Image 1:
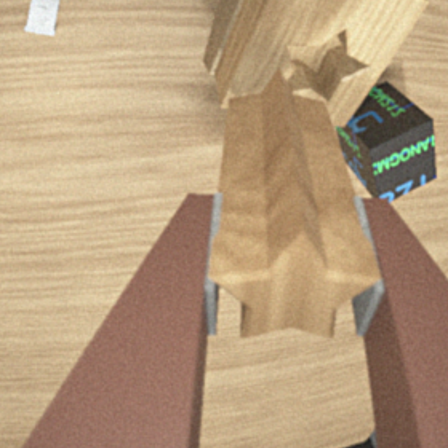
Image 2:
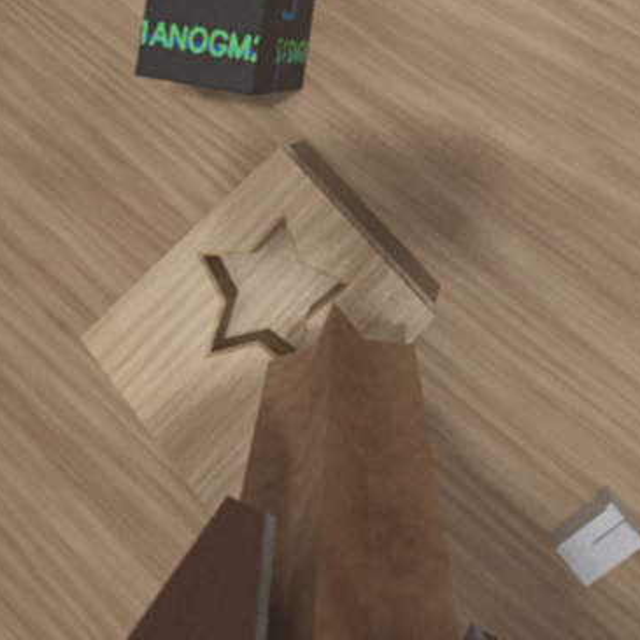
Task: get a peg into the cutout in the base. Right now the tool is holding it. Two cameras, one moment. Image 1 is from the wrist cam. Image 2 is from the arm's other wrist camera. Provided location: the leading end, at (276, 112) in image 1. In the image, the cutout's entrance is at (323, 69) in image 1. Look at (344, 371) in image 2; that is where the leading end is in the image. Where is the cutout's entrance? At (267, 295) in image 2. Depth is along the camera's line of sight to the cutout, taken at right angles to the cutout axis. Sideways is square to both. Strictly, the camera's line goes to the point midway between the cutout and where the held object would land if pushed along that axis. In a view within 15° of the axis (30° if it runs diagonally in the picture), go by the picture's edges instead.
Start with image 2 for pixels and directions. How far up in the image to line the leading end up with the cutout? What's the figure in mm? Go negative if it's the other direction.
13.3
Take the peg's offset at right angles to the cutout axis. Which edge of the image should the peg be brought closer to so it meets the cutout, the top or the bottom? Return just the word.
top
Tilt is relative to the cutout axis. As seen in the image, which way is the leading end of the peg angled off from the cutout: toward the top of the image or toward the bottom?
top
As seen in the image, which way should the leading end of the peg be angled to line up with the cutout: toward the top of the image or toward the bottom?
bottom
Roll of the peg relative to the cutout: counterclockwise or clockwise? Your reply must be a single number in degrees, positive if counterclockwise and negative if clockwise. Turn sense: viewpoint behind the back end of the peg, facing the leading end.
18
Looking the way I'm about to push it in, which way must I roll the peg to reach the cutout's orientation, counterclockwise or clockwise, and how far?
Clockwise, 18°.
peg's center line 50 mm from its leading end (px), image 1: (284, 195)
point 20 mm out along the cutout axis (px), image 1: (338, 103)
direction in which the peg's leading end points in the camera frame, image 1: [0.03, -0.52, 0.85]
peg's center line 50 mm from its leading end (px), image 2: (339, 580)
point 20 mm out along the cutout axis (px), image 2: (256, 305)
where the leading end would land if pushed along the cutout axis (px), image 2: (346, 350)
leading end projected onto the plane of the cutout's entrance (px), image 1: (263, 70)
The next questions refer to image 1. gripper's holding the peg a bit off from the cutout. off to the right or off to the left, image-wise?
to the left
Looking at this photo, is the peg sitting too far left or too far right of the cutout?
It's sitting too far left.
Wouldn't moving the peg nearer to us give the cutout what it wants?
No
